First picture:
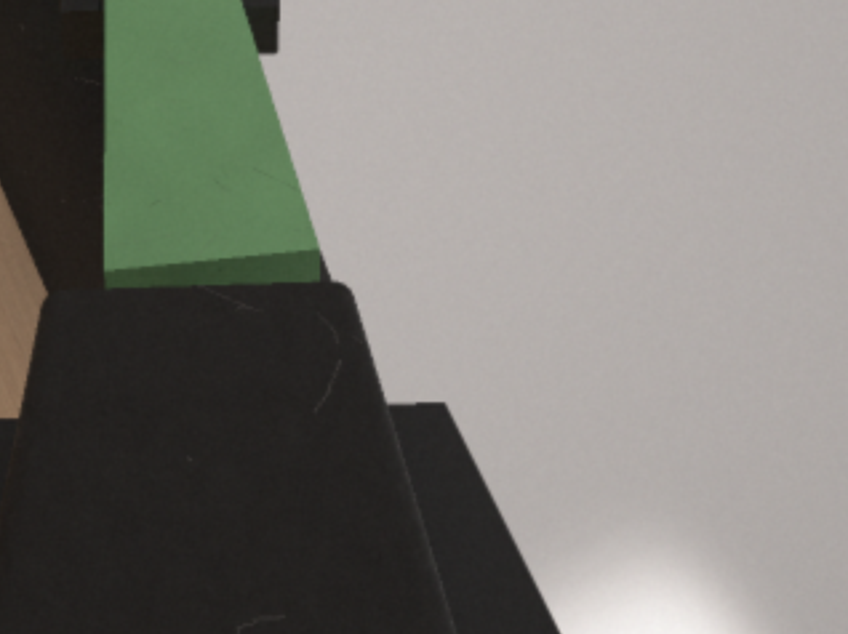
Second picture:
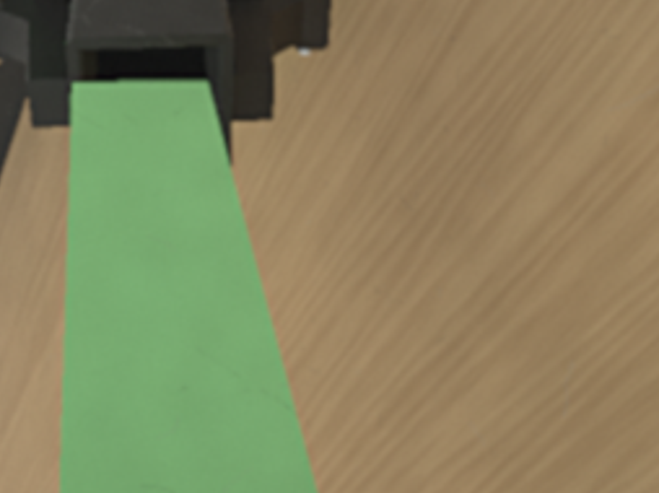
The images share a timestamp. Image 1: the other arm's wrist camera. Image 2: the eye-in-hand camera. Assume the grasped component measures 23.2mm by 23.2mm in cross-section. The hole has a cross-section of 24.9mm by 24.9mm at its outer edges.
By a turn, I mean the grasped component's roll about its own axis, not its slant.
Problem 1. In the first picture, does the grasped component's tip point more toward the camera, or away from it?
toward

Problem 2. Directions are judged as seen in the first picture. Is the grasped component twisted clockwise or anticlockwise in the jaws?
anticlockwise

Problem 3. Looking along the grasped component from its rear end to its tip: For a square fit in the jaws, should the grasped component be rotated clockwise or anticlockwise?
anticlockwise

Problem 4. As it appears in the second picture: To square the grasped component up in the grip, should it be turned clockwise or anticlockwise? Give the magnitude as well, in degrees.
anticlockwise, 2.7°
